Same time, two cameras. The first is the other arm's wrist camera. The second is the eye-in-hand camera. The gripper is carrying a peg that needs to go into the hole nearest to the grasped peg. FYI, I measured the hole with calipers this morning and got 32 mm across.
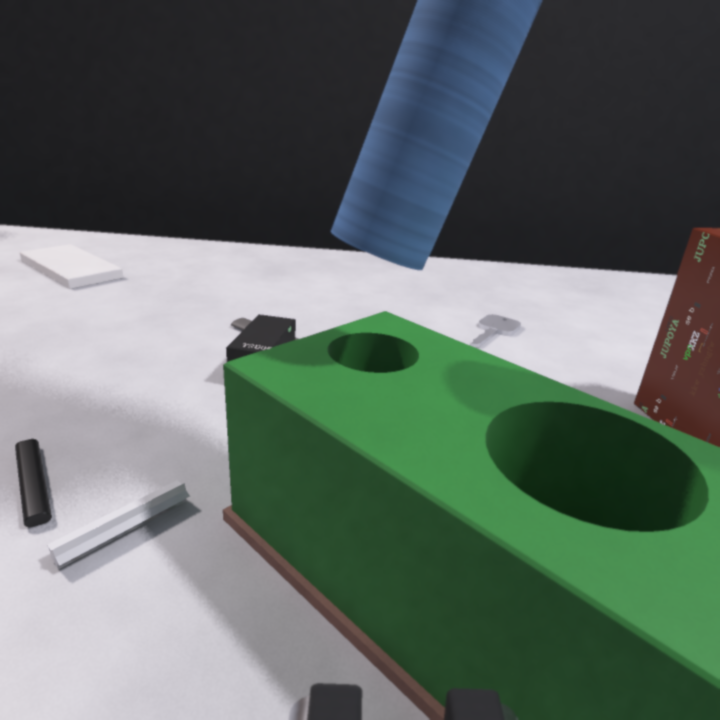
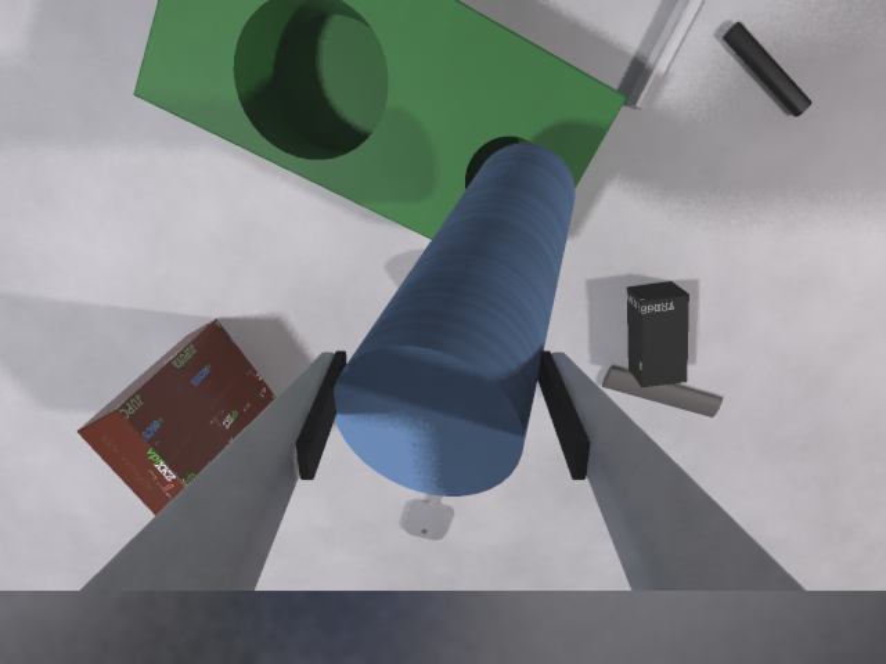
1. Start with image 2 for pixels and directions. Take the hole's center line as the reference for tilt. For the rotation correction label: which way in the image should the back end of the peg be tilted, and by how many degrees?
Right, 15°

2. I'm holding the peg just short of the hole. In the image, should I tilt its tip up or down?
Down

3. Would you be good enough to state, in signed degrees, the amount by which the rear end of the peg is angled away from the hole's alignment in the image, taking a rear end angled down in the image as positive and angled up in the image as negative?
+12°

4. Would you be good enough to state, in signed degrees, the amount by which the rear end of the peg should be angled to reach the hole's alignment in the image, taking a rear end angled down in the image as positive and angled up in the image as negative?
-12°

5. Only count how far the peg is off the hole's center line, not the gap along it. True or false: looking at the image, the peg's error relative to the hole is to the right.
True
